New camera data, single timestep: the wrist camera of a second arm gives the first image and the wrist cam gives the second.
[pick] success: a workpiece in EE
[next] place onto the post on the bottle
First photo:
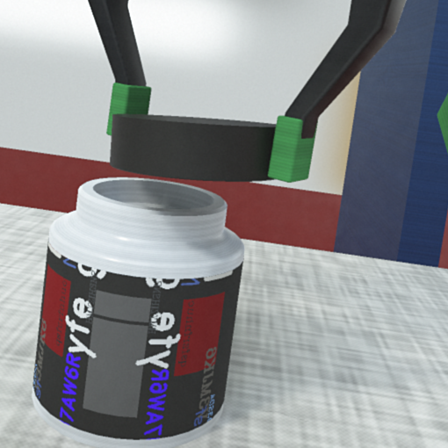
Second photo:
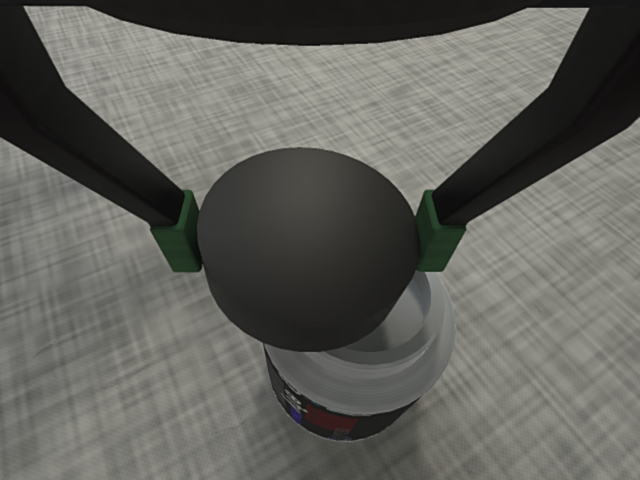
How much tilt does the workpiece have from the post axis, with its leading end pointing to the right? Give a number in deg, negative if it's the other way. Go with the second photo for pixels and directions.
-5
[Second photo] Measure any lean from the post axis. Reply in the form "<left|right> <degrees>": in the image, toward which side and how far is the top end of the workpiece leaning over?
right 5
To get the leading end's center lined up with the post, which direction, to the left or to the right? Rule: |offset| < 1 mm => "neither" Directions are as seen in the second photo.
right
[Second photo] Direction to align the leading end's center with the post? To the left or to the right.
right
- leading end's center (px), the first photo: (197,168)
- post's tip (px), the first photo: (154,193)
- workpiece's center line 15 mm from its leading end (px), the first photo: (200,124)
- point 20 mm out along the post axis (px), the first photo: (161,138)
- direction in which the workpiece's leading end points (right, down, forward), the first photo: [-0.07, 1.00, 0.04]
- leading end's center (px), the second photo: (305,256)
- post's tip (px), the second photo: (363,285)
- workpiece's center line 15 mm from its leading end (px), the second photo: (311,225)
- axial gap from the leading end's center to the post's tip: 12.9 mm
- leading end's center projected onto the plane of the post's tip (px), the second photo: (305,277)
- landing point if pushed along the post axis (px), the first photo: (192,206)
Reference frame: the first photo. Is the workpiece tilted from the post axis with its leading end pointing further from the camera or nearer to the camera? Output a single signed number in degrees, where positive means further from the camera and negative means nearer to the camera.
-3
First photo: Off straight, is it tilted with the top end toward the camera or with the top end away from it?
Top away
